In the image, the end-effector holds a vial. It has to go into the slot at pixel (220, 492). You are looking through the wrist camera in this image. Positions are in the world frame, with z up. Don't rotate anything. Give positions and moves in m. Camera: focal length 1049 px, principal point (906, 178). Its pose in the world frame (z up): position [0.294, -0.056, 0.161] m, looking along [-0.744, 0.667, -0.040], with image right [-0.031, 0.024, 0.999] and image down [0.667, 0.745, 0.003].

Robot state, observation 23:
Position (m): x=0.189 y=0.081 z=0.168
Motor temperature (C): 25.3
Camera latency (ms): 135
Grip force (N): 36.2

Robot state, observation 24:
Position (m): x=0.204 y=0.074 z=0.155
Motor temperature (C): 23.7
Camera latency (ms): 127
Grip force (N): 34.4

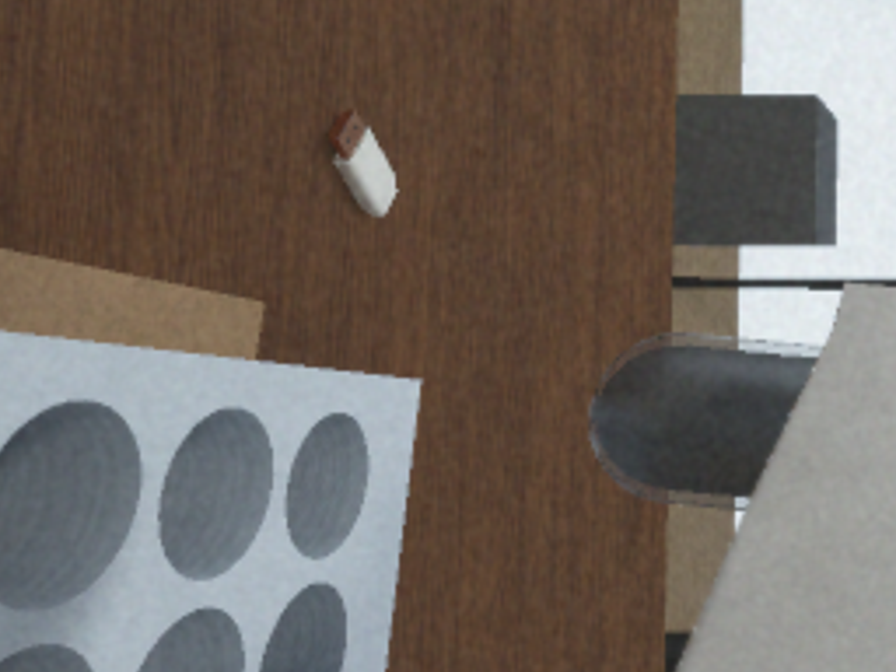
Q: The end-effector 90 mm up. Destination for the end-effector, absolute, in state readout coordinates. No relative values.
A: x=0.204 y=0.074 z=0.245

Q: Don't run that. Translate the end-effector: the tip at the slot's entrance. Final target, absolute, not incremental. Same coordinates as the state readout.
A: x=0.209 y=0.089 z=0.096

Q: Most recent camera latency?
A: 127 ms

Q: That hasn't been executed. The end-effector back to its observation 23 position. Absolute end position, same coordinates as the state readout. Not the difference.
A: x=0.189 y=0.081 z=0.168
